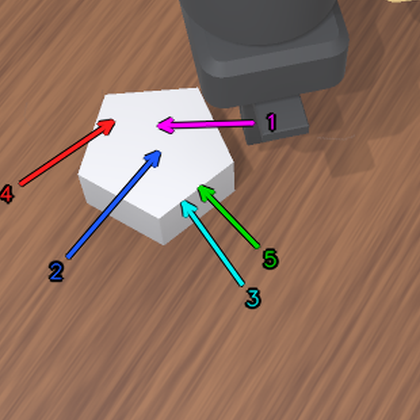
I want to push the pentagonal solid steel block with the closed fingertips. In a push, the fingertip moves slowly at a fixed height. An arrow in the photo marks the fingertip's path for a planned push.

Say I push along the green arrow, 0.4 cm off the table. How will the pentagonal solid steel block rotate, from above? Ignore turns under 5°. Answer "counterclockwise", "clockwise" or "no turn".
counterclockwise
